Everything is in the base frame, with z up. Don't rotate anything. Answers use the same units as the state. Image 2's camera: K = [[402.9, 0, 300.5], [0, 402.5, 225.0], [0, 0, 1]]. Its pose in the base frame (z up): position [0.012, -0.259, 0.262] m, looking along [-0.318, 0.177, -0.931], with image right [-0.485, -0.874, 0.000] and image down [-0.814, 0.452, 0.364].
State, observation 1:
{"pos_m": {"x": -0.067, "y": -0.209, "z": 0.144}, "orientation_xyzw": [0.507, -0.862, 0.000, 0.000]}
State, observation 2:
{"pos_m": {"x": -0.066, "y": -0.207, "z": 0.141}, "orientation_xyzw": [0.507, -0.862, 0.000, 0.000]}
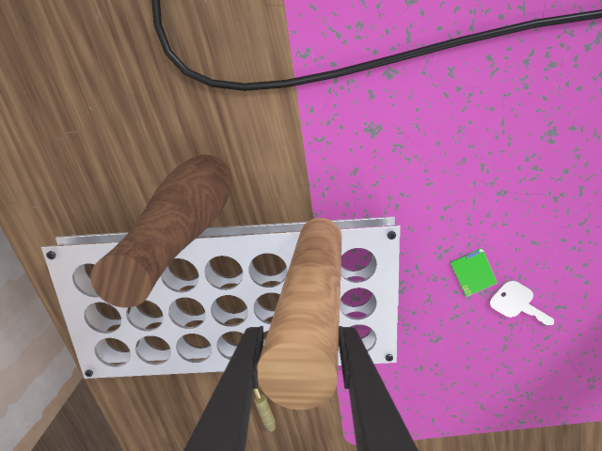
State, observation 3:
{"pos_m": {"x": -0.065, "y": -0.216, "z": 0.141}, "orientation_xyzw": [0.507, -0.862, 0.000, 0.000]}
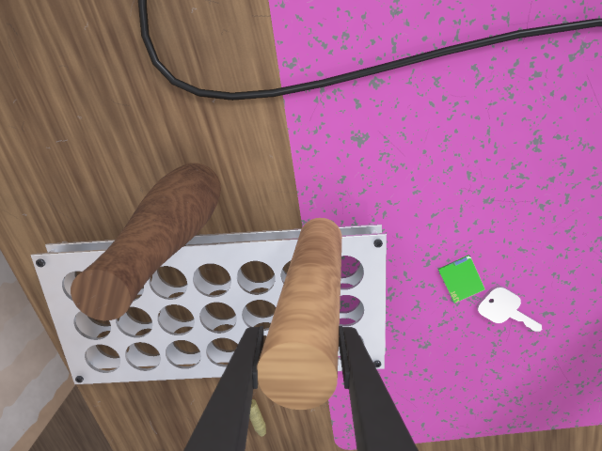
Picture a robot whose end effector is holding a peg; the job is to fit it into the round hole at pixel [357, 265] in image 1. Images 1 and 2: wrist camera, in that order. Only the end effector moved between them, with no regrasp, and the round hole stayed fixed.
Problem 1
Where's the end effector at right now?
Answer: {"x": -0.065, "y": -0.216, "z": 0.141}

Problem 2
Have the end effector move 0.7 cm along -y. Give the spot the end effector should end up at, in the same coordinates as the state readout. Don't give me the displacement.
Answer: {"x": -0.065, "y": -0.223, "z": 0.141}
